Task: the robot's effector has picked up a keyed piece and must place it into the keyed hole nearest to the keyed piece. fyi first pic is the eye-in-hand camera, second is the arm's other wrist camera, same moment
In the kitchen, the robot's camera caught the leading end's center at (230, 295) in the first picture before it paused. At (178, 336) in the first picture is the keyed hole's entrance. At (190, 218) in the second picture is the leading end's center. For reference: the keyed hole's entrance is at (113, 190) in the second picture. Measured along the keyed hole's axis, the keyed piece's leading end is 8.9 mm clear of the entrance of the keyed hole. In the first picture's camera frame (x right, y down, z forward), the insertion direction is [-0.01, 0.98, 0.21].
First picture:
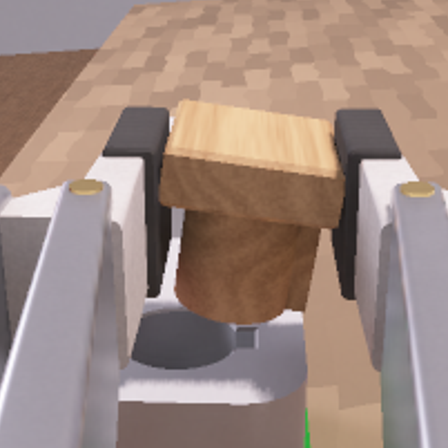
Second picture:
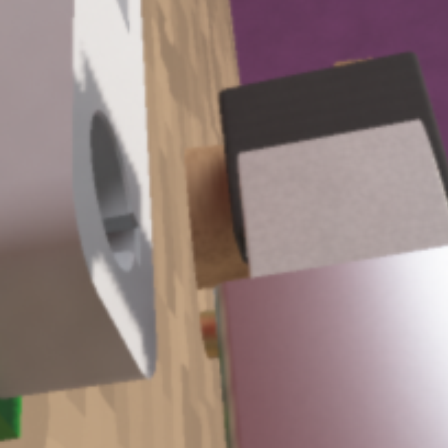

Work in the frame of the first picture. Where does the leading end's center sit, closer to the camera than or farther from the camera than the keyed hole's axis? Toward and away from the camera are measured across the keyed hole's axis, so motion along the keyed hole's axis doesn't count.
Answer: closer
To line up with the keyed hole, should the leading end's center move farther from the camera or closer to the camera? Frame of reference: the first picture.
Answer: farther
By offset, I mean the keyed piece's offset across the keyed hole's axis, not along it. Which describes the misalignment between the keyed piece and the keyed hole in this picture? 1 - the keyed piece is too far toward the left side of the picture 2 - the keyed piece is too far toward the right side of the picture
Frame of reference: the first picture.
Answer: 2
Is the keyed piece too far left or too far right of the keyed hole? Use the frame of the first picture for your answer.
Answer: right
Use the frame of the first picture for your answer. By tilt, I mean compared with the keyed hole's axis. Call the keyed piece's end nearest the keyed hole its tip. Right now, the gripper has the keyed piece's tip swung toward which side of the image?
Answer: Left
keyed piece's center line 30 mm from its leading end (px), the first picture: (255, 139)
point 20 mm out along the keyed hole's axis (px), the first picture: (175, 238)
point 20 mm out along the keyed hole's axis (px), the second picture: (256, 164)
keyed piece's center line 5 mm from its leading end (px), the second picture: (225, 215)
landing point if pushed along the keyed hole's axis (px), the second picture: (131, 229)
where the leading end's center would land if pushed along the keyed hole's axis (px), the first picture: (230, 337)
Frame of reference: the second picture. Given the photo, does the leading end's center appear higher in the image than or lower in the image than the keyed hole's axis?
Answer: lower
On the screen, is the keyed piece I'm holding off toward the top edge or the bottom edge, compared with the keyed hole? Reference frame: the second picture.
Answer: bottom
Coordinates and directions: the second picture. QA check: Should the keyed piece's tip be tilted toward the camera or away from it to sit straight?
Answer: The tip should be tilted 6° away from the camera.
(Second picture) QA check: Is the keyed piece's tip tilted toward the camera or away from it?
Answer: The tip is tilted 6° toward the camera.
